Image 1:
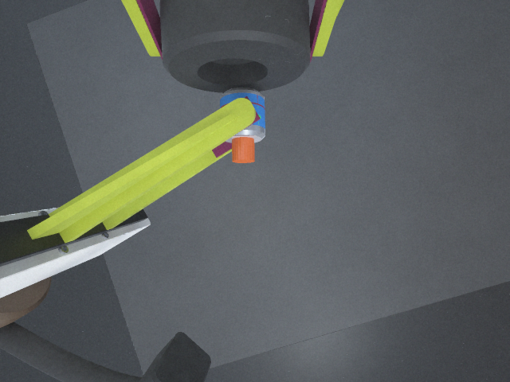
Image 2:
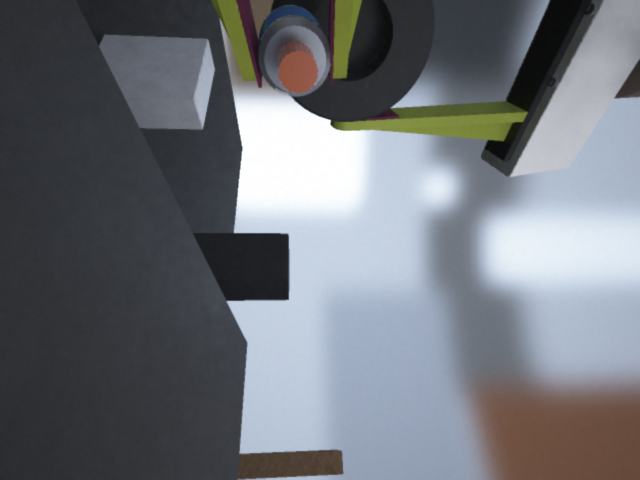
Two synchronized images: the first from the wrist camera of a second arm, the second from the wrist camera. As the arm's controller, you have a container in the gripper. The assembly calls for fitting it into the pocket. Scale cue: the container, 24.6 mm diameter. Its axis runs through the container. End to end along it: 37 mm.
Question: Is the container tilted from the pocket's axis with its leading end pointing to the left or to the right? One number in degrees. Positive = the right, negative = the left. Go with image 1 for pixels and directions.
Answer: +1
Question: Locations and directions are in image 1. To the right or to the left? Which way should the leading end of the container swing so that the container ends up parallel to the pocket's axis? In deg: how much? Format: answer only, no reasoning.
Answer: 1° left
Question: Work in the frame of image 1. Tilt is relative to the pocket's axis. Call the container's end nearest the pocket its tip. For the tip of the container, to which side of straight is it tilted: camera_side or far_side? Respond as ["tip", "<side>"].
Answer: ["tip", "far_side"]
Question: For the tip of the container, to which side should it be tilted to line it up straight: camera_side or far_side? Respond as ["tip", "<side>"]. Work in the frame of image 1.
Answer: ["tip", "camera_side"]
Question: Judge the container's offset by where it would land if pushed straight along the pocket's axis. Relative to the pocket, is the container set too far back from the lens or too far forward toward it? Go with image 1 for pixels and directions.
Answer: Too far back from the lens, 23.2 mm.
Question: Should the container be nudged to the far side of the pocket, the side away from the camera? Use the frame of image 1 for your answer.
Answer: No
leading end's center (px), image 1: [242, 95]
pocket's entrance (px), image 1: [233, 73]
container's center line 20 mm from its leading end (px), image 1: [242, 131]
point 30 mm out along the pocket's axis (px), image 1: [235, 138]
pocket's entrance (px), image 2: [351, 37]
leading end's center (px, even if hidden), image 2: [291, 42]
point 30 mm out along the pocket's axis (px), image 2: [358, 61]
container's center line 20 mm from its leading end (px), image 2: [294, 57]
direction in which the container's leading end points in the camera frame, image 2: [-0.12, -0.68, 0.72]
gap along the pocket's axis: 3.3 mm
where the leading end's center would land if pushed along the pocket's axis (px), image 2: [291, 40]
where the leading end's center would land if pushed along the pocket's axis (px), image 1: [241, 89]
